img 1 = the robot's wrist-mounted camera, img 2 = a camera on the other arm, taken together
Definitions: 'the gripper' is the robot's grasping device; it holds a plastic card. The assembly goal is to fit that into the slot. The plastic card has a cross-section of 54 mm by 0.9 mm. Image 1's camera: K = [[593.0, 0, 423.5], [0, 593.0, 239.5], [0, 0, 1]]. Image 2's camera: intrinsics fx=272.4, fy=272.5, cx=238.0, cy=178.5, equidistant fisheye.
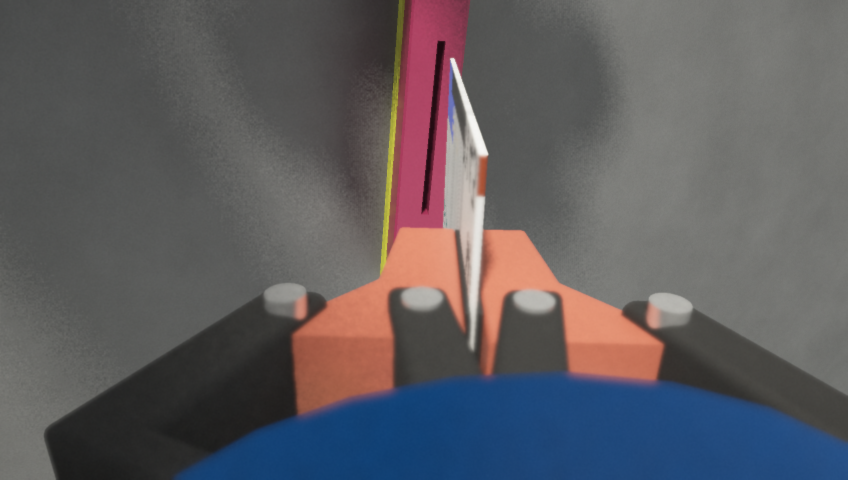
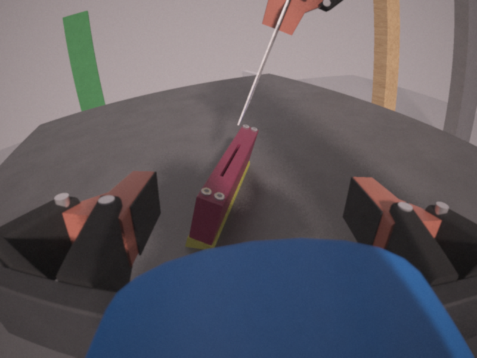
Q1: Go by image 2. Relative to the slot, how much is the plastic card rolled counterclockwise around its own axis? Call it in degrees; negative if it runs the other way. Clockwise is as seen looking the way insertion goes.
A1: 4

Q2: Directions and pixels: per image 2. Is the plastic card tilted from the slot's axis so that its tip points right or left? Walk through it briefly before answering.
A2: Tip at (244, 112)
50 mm back along its center line: (270, 46)
If it were straight, that would be at (263, 44)
The difference has a component of 6.9 px right
At about 1.54 px/mm, that's 6.9 / 1.54 = 4.5 mm
Its back end leans asin(4.5 / 50) = 5° that way, so its tip points left
=> left
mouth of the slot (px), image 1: (432, 132)
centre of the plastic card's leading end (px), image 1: (447, 167)
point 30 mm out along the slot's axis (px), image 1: (443, 157)
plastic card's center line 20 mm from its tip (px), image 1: (450, 192)
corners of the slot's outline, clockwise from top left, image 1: (437, 40), (445, 41), (428, 214), (421, 214)
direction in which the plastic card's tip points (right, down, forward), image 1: [0.00, -0.40, 0.92]
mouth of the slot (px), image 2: (231, 158)
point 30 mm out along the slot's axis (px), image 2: (241, 123)
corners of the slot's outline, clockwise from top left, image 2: (238, 143), (241, 144), (223, 176), (219, 175)
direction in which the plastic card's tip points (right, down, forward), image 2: [-0.33, 0.77, 0.54]
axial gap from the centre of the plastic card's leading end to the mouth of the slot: 38.8 mm
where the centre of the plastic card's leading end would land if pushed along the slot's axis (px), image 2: (231, 158)
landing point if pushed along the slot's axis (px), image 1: (432, 133)
